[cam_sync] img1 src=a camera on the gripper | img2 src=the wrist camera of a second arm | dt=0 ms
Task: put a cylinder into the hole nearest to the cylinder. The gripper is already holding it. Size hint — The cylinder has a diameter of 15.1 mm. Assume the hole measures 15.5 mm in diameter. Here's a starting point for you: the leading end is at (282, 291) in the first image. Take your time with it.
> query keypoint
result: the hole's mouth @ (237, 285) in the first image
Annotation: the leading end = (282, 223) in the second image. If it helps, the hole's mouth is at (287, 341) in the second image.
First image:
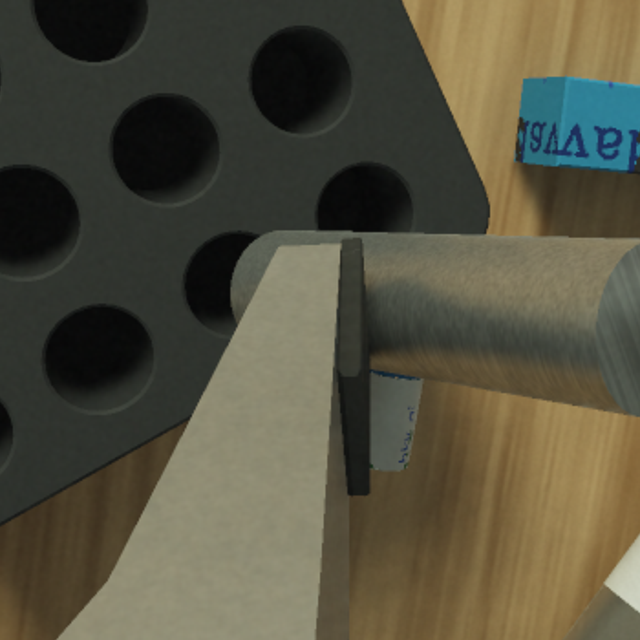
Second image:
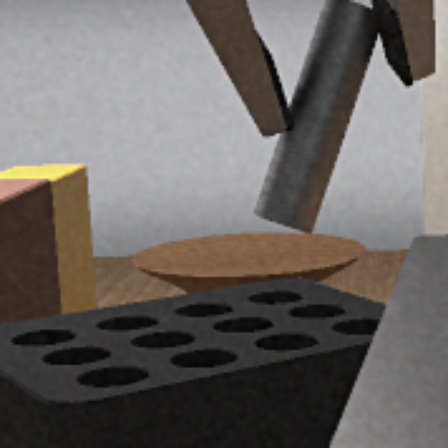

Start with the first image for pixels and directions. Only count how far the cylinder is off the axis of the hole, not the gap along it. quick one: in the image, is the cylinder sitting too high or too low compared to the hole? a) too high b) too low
a
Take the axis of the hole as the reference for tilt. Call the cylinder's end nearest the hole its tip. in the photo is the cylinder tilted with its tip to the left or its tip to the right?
left
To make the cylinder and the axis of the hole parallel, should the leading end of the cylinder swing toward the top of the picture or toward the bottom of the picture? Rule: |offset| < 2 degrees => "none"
up
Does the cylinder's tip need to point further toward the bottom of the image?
No
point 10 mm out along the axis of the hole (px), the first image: (250, 296)
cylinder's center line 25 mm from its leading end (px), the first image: (414, 304)
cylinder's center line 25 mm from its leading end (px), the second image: (315, 127)
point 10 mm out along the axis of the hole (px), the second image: (286, 302)
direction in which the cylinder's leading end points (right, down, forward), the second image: [-0.32, 0.95, 0.03]
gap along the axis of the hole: 29.0 mm
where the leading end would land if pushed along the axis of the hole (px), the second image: (287, 337)
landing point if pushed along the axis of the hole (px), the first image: (239, 260)
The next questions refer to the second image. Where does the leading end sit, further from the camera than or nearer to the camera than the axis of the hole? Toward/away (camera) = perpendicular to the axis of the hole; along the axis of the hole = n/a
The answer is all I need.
further
